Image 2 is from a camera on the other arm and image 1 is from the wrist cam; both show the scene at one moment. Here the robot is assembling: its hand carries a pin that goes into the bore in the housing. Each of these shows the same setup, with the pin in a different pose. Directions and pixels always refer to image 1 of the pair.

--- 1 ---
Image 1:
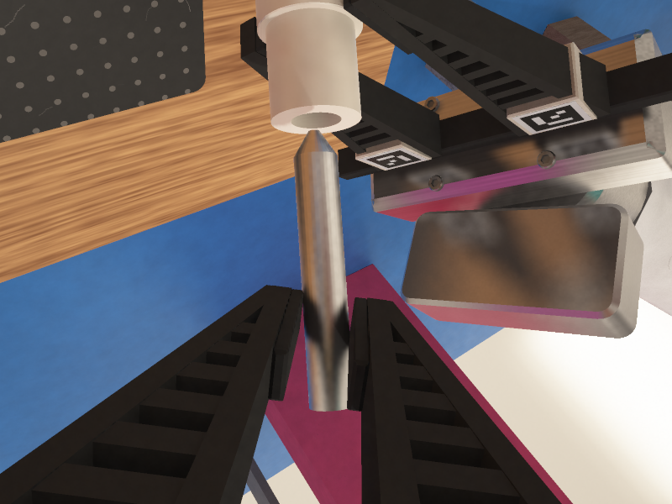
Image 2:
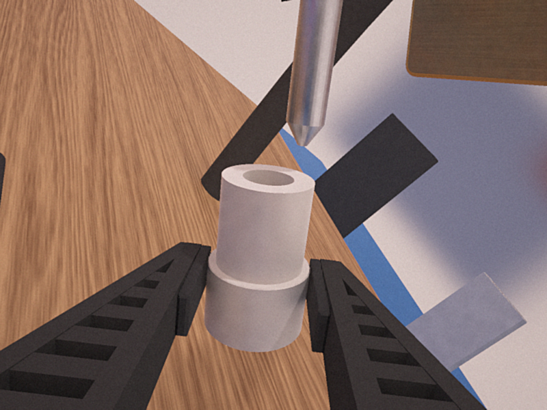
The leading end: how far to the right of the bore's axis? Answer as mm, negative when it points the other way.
-0.5

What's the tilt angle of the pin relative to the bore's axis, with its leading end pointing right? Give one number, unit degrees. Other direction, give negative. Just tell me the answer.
0

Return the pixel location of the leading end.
(313, 131)

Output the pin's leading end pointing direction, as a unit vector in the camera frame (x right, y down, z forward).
[-0.07, -0.99, 0.07]

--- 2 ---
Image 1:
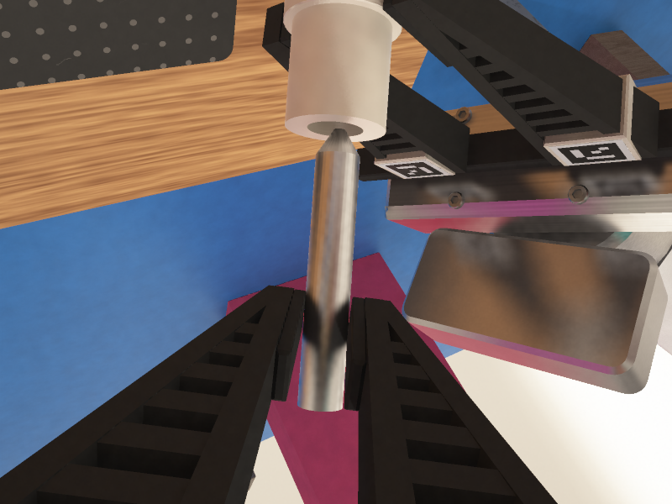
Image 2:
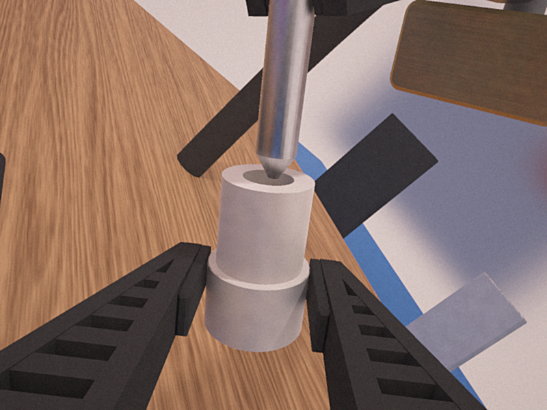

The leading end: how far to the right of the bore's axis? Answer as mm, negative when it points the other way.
0.8

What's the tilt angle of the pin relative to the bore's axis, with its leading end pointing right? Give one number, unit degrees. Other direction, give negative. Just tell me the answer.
0

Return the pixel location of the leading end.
(339, 130)

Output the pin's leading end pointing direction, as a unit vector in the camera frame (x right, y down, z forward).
[0.07, -1.00, 0.04]

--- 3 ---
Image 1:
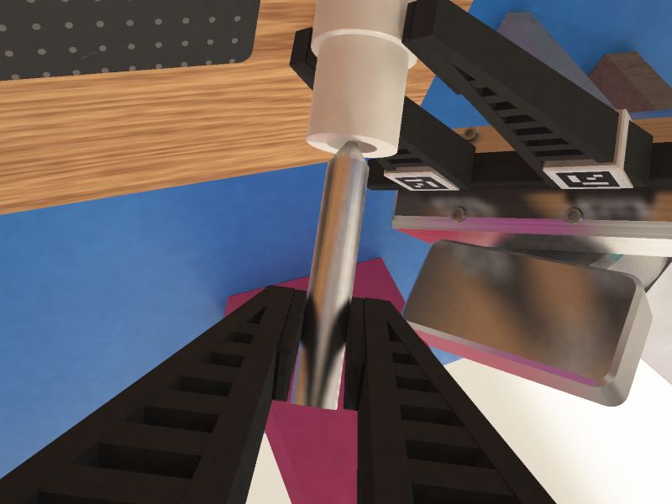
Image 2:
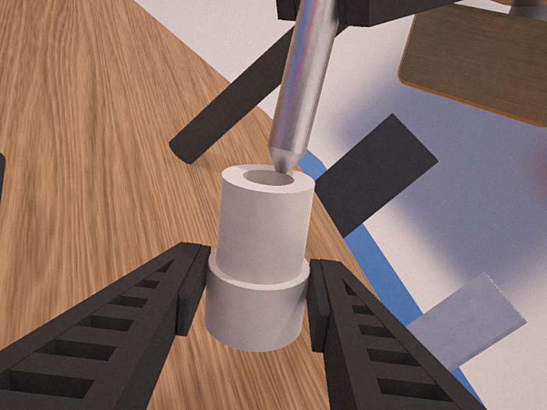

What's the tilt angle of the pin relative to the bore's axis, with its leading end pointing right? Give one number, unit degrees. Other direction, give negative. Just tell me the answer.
1

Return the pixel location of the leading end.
(351, 143)

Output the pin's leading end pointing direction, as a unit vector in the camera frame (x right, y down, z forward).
[0.14, -0.96, 0.25]

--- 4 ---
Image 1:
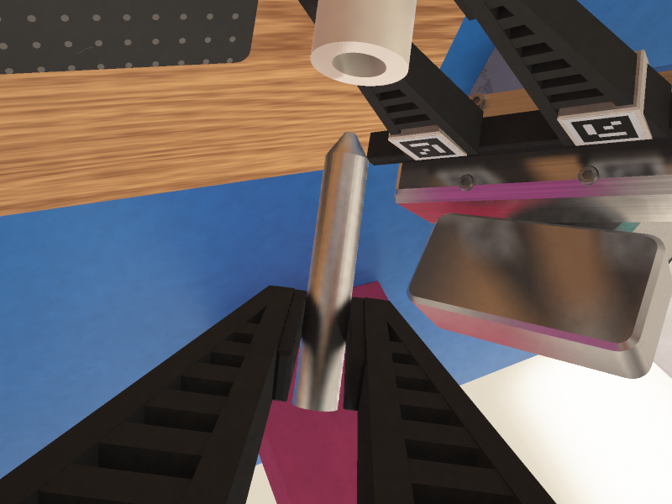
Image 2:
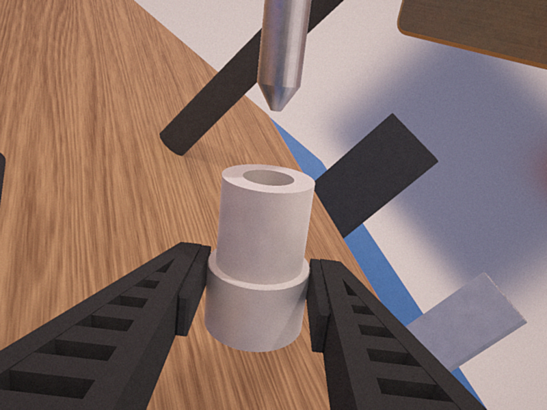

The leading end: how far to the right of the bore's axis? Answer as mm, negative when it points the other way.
0.0

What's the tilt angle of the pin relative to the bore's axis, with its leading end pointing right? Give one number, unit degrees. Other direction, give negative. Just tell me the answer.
0

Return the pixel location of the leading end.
(350, 133)

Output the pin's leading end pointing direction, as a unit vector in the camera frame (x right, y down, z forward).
[0.13, -0.99, 0.09]

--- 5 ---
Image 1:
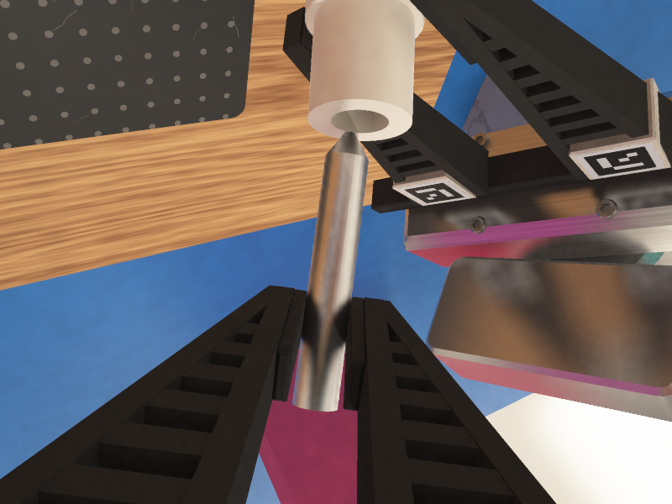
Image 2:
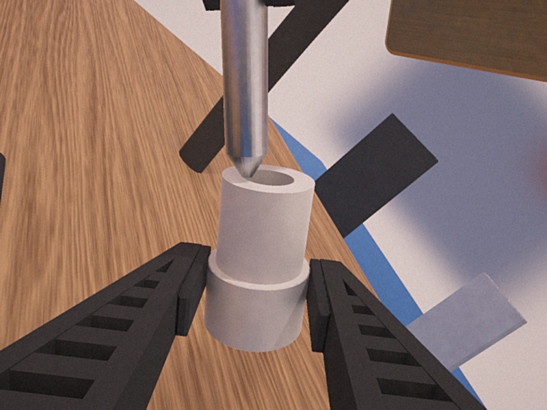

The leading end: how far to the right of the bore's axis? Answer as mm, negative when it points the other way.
-1.5

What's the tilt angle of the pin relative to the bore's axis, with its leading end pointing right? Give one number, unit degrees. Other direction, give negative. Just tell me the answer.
5

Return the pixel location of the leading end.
(350, 133)

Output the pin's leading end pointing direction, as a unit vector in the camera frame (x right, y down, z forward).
[0.13, -0.99, 0.09]

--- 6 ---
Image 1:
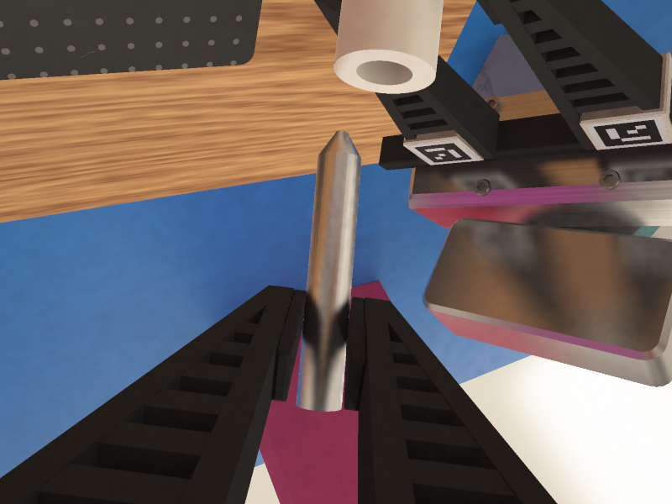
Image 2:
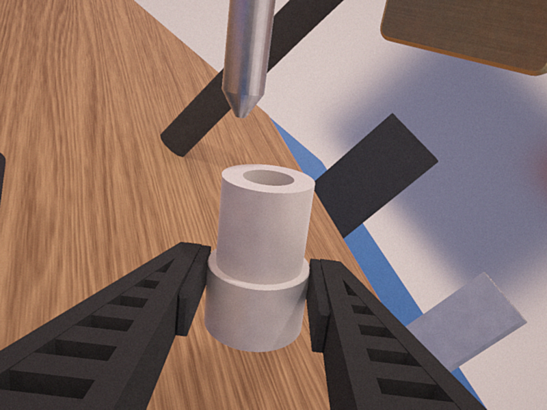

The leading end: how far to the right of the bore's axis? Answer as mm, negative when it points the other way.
-5.8

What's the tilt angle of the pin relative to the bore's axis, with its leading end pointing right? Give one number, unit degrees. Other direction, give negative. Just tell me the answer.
-2

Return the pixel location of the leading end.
(342, 132)

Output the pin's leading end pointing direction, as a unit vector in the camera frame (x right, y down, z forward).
[0.08, -0.99, 0.09]
